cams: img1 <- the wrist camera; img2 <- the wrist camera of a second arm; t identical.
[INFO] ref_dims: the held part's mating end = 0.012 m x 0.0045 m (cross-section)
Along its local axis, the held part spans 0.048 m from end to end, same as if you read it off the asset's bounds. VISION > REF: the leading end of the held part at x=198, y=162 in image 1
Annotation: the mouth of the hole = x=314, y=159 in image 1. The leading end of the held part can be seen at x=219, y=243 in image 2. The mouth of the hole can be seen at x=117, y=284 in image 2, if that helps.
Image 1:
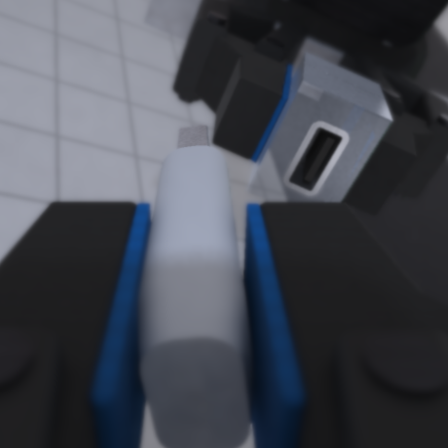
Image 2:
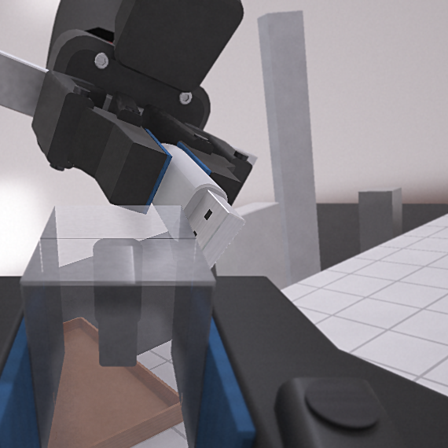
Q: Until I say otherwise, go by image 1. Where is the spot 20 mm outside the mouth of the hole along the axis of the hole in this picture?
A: x=314, y=212

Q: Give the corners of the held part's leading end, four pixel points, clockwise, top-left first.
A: x=178, y=127, x=207, y=123, x=217, y=194, x=189, y=197

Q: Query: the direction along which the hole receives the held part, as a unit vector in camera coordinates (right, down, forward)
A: [0.20, -0.46, 0.86]

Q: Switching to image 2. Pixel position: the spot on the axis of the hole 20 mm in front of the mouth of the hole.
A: x=117, y=237

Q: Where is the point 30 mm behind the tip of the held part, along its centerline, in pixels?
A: x=176, y=187

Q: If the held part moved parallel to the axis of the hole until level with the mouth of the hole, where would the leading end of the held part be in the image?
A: x=245, y=288

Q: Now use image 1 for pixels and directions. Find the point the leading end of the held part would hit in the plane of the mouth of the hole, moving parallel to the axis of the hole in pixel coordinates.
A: x=217, y=120

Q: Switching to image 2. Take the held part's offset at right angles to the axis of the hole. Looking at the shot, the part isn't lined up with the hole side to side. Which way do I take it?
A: Left

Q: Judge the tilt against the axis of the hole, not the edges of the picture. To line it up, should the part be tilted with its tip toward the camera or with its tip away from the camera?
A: Tilt it 9.3° with its tip toward the camera.

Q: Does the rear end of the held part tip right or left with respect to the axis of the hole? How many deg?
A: Left, 6.8°

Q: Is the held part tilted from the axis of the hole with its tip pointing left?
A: No

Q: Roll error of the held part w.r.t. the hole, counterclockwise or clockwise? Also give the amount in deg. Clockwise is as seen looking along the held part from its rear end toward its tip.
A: Counterclockwise, 29.4°

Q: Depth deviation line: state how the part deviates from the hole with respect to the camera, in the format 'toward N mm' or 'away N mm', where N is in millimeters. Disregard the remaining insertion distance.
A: away 7 mm

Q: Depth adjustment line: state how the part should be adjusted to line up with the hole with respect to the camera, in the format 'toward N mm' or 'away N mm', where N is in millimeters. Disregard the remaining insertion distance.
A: toward 7 mm

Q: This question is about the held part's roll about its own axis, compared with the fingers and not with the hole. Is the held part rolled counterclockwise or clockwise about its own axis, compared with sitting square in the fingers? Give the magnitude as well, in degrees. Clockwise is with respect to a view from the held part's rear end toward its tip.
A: Counterclockwise, 7.9°
